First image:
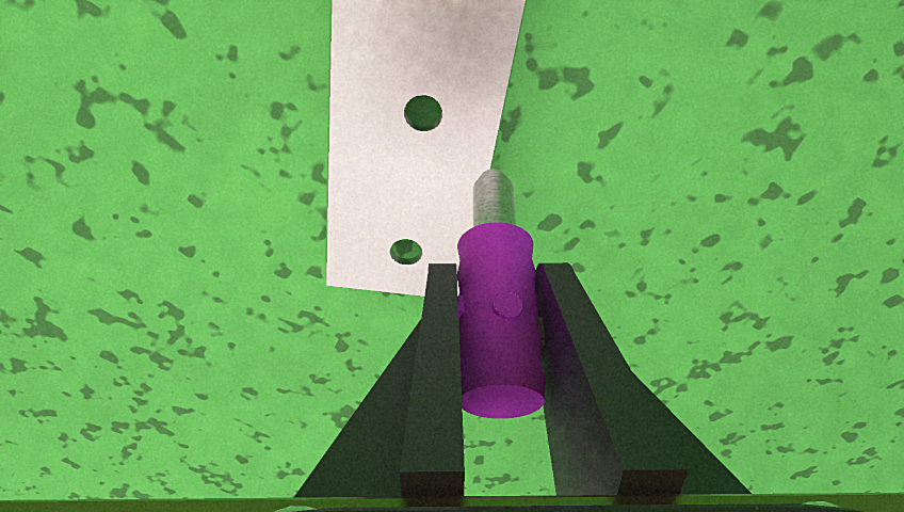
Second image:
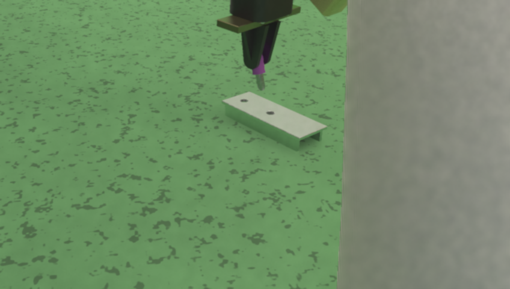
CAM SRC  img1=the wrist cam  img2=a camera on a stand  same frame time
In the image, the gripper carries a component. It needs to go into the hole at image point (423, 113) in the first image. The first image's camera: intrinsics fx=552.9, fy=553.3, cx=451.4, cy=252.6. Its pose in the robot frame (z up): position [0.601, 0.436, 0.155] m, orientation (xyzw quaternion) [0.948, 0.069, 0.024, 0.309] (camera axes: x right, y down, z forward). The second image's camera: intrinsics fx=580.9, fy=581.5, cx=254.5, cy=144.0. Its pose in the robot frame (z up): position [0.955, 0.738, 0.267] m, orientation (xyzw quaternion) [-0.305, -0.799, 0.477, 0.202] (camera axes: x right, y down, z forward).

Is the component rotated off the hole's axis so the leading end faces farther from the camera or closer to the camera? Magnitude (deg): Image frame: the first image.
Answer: closer, 16 degrees

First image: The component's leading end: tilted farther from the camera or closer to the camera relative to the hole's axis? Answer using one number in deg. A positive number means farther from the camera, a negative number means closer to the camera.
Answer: -16

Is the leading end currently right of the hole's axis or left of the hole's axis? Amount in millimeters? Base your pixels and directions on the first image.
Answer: right, 13.2 mm

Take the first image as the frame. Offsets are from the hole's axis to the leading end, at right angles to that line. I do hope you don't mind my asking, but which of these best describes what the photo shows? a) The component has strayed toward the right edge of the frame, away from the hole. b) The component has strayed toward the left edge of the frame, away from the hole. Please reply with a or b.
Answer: a

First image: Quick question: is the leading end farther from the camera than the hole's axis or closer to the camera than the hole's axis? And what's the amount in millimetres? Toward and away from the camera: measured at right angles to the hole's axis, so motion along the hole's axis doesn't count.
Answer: farther, 1.3 mm

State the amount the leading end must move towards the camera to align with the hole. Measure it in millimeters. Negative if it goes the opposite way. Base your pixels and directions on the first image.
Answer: 1.3

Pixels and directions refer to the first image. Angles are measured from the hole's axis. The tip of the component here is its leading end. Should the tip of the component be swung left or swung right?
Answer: It should be swung left.
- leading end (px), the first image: (492, 177)
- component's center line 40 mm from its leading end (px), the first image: (500, 393)
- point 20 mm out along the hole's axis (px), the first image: (419, 155)
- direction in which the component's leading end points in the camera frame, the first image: [0.02, -0.79, 0.61]
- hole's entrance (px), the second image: (270, 112)
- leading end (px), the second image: (262, 90)
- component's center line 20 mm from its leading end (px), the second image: (258, 68)
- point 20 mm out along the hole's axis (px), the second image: (271, 93)
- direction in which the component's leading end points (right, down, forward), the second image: [0.18, 0.94, 0.28]
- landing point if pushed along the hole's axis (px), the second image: (261, 117)
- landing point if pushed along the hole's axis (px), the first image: (484, 118)

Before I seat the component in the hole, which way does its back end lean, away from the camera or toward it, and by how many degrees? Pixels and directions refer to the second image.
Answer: Away from the camera, by 11 degrees.
